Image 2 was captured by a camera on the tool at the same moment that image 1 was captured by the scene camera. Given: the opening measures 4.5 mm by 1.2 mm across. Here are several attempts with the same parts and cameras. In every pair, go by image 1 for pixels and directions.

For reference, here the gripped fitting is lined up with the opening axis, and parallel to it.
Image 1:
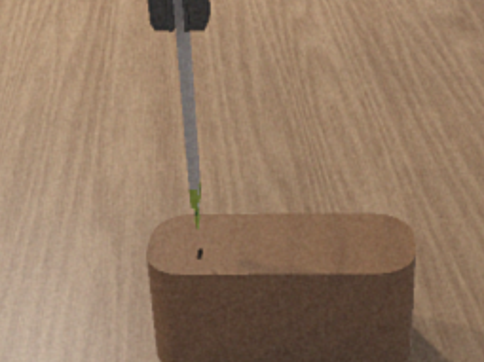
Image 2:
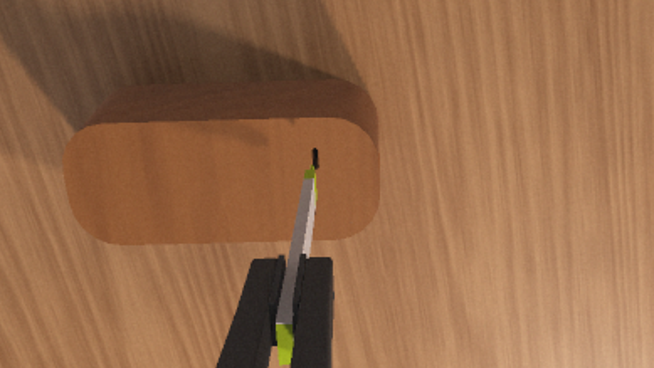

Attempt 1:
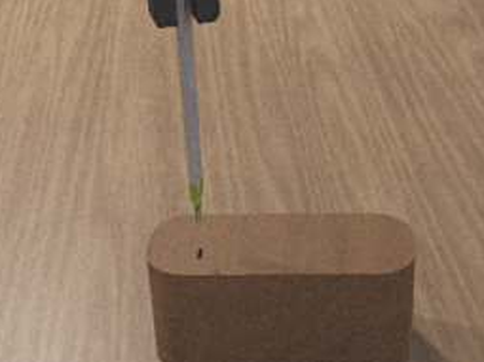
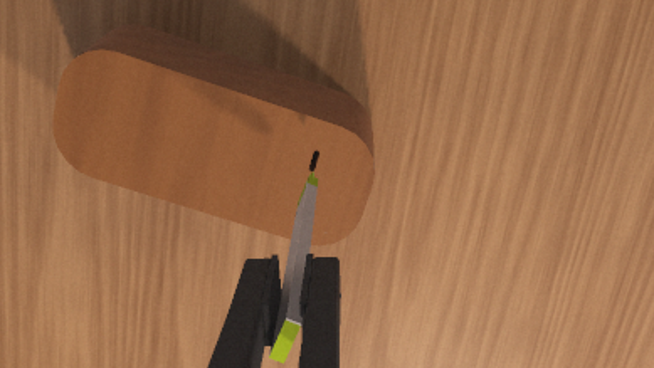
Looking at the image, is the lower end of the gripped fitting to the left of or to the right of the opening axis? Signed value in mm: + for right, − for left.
+0.3
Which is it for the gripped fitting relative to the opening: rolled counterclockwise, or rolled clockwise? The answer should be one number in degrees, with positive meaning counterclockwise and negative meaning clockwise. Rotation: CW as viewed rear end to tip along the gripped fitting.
-5
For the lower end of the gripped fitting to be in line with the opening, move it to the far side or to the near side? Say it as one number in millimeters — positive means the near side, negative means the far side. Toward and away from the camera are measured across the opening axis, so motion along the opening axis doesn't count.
+1.1
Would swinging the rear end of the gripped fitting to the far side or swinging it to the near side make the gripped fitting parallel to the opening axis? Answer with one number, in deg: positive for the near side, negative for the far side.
+1
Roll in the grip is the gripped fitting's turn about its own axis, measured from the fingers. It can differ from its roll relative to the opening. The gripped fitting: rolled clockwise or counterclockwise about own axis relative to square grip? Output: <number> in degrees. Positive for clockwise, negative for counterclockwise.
+25
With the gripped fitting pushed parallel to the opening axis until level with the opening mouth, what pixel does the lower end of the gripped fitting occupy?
(201, 251)
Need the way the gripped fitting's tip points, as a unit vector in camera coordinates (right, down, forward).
[-0.01, 0.88, 0.47]

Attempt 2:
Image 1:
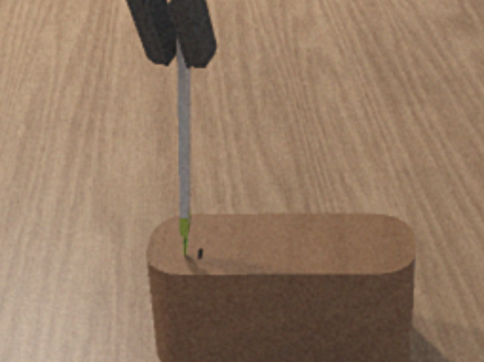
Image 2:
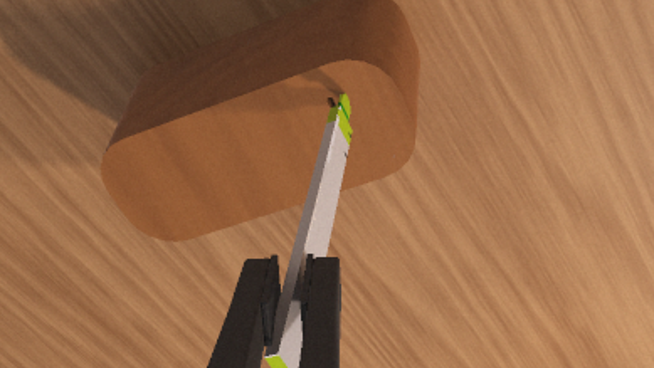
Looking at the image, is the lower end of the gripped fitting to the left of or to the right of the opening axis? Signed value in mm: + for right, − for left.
-3.5
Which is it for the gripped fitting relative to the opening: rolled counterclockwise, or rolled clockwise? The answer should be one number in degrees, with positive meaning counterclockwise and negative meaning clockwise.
+1
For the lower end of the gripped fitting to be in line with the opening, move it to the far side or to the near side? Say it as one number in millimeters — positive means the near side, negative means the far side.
-0.6
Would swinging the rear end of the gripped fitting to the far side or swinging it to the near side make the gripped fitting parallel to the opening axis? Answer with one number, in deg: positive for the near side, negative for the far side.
0
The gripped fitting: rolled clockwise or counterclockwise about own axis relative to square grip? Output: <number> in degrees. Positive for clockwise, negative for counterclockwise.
-22
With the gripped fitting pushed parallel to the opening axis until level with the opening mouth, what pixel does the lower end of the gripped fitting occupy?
(185, 256)
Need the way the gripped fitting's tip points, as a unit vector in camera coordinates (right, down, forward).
[-0.07, 0.88, 0.46]

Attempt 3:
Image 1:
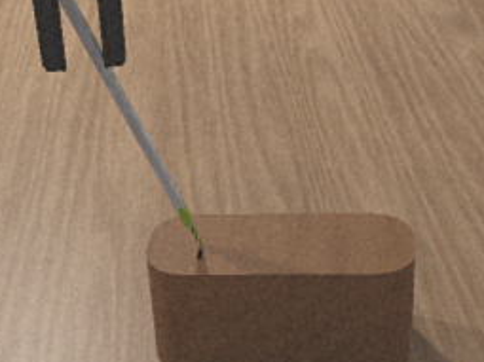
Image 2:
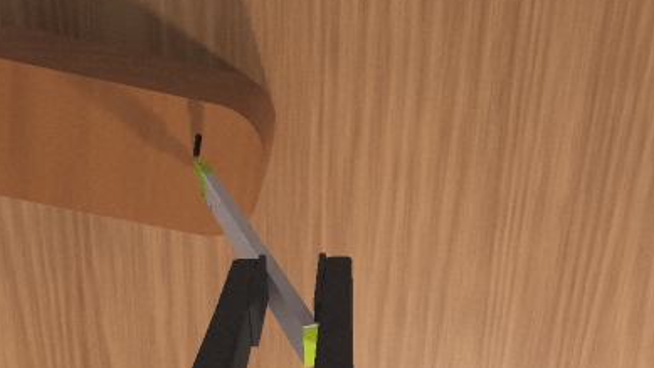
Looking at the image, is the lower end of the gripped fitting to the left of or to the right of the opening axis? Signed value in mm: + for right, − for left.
+0.5
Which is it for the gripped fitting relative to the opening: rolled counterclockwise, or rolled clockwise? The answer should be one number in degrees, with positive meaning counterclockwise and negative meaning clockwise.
+13
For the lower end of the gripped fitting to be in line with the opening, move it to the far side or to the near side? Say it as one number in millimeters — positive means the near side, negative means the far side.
+3.6
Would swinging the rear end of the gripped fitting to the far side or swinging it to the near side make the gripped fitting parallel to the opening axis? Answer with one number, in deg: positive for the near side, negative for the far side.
+5
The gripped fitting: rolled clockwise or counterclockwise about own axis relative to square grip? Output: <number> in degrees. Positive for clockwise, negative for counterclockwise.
+2
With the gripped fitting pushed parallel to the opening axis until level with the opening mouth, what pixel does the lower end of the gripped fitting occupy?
(201, 245)
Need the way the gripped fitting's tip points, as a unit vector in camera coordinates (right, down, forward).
[0.37, 0.82, 0.44]

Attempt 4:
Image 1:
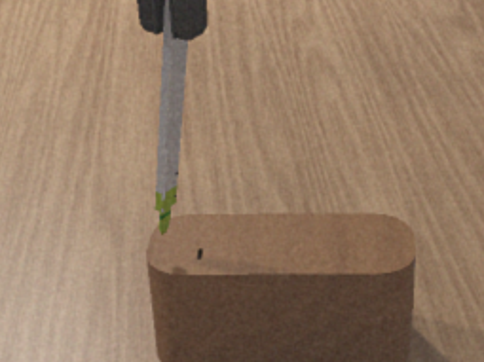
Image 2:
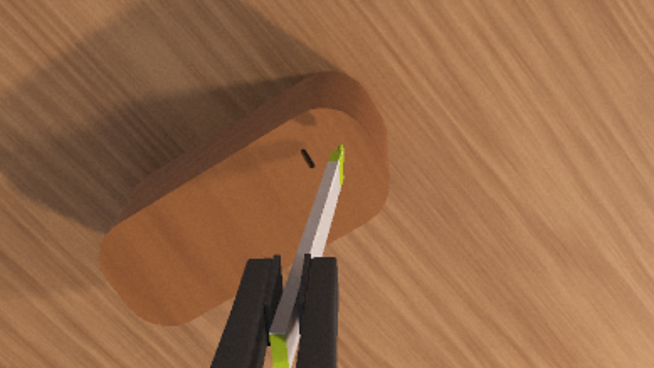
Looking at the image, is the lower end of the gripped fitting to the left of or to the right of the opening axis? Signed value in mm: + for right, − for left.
-8.2
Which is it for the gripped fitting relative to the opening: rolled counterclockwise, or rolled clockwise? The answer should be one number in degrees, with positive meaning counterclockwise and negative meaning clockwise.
-29
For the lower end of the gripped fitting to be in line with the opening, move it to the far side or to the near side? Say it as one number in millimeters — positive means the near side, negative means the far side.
+1.9
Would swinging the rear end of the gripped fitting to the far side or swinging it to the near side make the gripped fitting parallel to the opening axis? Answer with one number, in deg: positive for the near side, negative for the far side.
0
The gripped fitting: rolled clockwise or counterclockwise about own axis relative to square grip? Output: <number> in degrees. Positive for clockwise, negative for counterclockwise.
-1
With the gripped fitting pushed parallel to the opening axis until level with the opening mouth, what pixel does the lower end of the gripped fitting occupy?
(165, 252)
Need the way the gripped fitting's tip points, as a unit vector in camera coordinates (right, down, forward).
[-0.13, 0.88, 0.45]

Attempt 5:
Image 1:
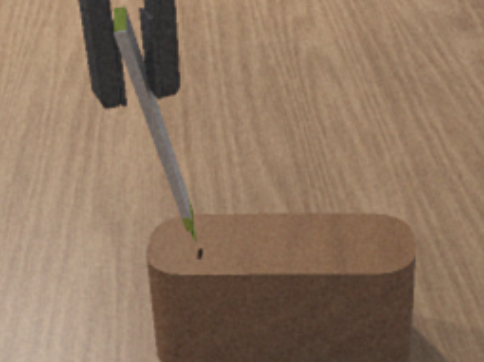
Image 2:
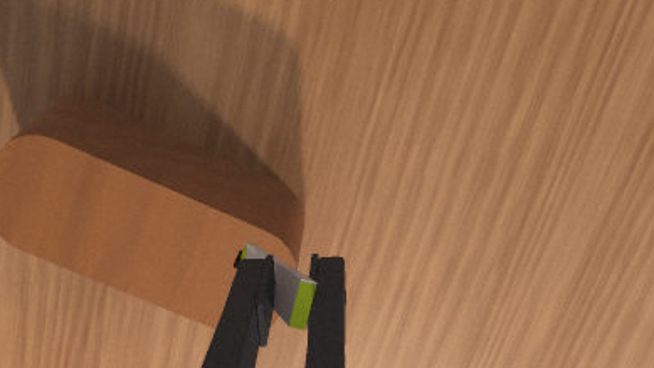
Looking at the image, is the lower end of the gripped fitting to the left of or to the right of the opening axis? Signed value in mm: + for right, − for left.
-0.7
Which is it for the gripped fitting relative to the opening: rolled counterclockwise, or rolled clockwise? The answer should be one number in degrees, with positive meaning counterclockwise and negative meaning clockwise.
+8
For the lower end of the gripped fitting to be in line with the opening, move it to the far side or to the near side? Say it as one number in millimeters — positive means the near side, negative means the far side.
-5.4
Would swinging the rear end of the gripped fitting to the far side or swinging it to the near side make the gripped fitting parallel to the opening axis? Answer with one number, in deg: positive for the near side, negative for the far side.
-21
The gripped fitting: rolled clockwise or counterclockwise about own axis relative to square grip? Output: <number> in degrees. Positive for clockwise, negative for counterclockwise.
+17
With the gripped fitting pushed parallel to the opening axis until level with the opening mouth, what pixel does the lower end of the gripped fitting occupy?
(198, 266)
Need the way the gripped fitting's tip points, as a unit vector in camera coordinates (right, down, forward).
[0.08, 0.63, 0.77]
